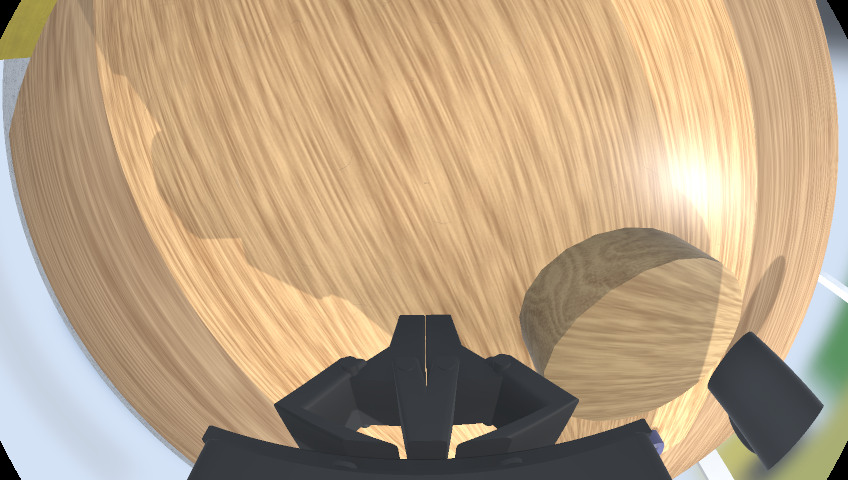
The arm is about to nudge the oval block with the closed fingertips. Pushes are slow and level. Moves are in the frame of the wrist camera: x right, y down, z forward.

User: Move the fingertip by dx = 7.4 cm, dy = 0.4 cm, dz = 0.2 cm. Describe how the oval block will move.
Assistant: It slides along with almost no turn.
